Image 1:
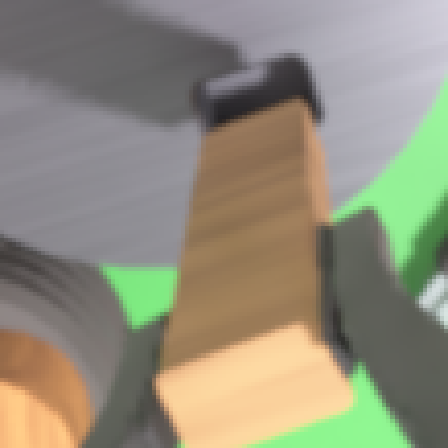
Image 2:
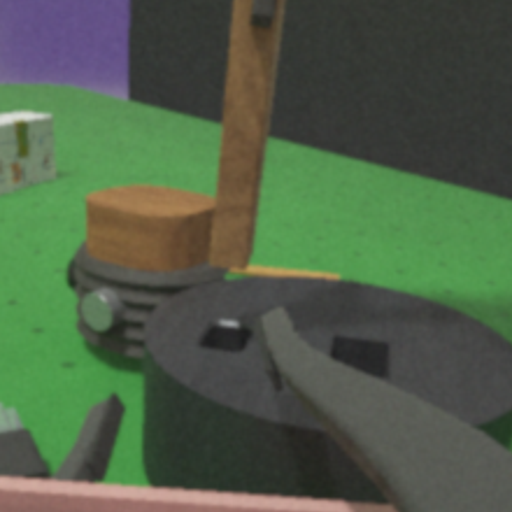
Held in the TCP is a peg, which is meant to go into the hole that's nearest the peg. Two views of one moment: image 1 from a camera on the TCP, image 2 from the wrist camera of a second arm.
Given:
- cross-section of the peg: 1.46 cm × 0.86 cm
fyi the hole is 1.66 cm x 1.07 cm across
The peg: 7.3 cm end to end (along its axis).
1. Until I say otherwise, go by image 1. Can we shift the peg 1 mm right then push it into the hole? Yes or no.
No. That move goes the wrong way. Swing the peg's back end 2° away from the camera, pivoting on its tip. Roll it 4° clockwise, as seen from its back end. Move the peg 1 mm left. Then guide it straight in.
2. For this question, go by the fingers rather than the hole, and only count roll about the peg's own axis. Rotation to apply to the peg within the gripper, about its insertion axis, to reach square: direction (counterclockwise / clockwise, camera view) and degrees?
counterclockwise, 8°
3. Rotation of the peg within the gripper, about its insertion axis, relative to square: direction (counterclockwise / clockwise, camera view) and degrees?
clockwise, 8°
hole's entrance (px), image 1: (256, 106)
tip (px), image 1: (262, 146)
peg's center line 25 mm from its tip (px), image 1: (260, 206)
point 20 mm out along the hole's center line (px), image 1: (256, 148)
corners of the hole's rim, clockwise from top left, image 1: (190, 88), (300, 54), (322, 123), (214, 155)
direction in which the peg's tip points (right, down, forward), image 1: [-0.02, -0.38, 0.93]
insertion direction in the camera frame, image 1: [-0.02, -0.41, 0.91]
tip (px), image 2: (231, 258)
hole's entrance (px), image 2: (226, 335)
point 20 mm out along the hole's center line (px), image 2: (232, 256)
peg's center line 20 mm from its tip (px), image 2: (241, 170)
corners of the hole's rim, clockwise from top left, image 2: (213, 320), (254, 326), (241, 352), (197, 345)
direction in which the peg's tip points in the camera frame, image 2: [-0.09, 0.88, 0.46]
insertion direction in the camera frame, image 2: [-0.06, 0.89, 0.45]
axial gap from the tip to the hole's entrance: 20 mm
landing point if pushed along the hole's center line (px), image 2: (225, 336)
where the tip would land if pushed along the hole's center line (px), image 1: (262, 104)
